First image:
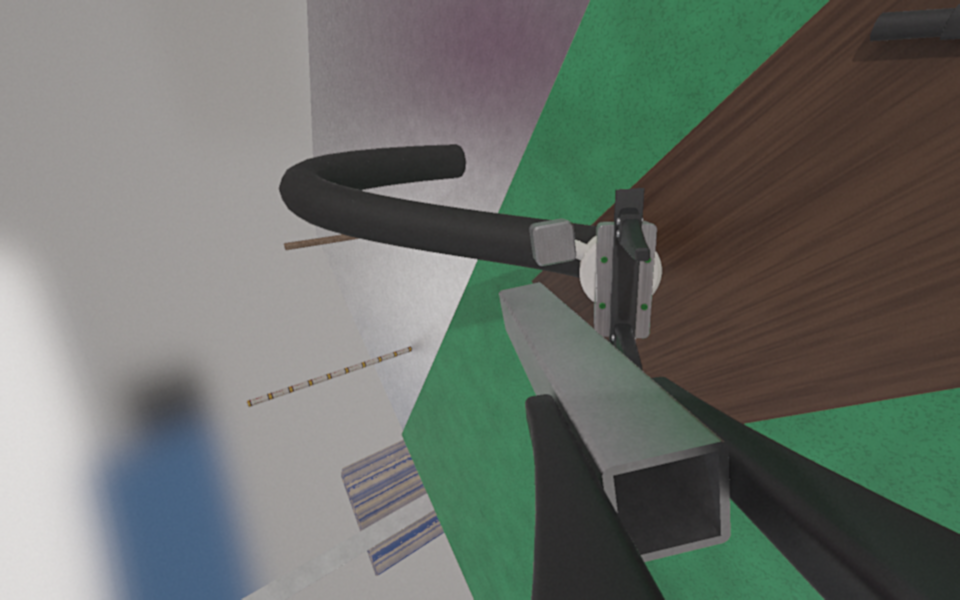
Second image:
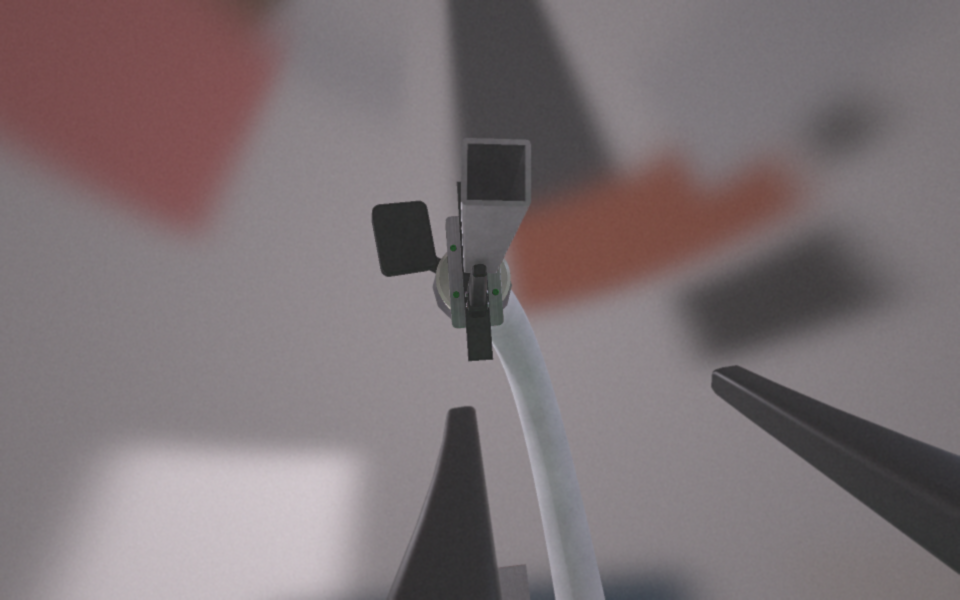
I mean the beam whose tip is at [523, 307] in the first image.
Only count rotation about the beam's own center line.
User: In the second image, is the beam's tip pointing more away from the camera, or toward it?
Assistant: toward

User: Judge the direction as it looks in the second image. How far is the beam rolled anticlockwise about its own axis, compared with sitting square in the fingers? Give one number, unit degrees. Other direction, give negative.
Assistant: -5
